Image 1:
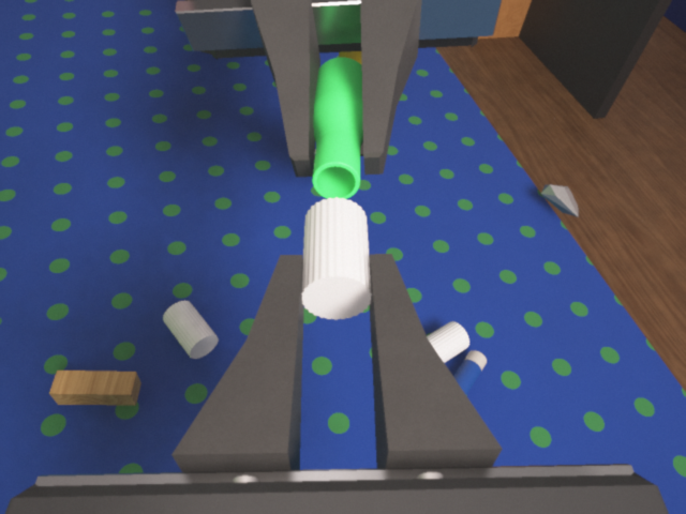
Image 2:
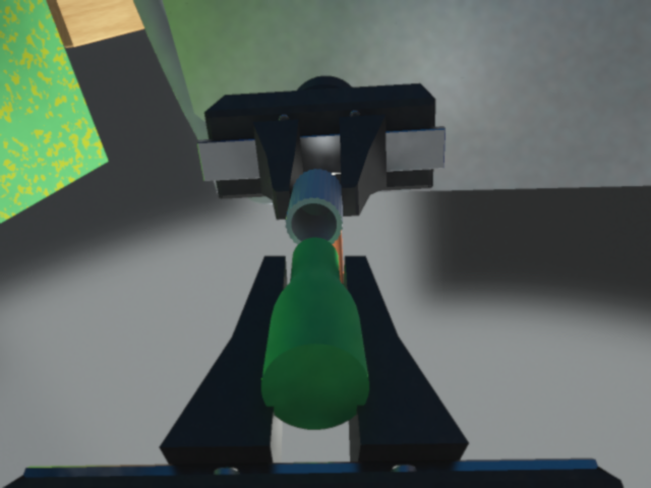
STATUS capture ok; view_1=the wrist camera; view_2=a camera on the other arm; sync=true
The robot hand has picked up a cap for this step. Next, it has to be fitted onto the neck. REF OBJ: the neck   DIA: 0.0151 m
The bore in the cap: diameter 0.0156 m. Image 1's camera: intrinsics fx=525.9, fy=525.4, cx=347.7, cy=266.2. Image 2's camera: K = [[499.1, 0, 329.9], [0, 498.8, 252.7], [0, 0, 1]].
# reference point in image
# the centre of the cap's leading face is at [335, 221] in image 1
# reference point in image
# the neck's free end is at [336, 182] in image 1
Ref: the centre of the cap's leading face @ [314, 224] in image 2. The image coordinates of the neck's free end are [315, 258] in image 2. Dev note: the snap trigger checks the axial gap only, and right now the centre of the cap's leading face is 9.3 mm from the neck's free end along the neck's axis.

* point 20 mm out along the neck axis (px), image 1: [333, 223]
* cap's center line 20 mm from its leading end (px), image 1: [336, 268]
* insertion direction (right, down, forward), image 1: [0.02, -0.72, 0.69]
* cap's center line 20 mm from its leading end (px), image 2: [316, 203]
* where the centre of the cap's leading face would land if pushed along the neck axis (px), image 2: [313, 235]
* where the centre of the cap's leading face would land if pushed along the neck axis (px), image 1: [336, 202]
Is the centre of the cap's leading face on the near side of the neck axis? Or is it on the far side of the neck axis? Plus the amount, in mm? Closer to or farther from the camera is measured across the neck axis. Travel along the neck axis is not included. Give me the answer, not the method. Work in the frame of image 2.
8.2 mm to the near side
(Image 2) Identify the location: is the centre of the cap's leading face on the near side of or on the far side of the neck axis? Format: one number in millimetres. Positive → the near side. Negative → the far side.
8.2
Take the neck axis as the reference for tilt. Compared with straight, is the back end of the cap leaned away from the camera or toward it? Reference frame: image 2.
Toward the camera
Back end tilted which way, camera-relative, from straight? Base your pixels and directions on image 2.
Toward the camera.
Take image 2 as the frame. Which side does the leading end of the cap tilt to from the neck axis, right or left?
left
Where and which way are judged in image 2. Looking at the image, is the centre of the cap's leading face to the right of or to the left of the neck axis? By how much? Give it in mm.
0.4 mm left
